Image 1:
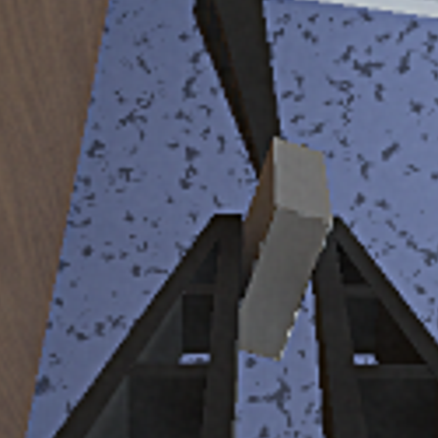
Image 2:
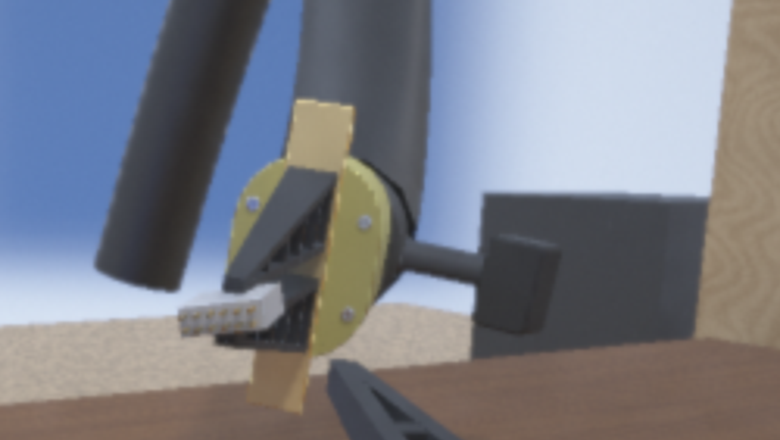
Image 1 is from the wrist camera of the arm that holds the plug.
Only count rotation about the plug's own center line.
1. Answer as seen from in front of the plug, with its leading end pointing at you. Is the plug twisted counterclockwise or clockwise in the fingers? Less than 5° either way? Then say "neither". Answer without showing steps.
Counterclockwise

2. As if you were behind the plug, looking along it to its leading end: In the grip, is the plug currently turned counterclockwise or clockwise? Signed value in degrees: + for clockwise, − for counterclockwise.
17

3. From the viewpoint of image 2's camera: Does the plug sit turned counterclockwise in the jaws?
Yes
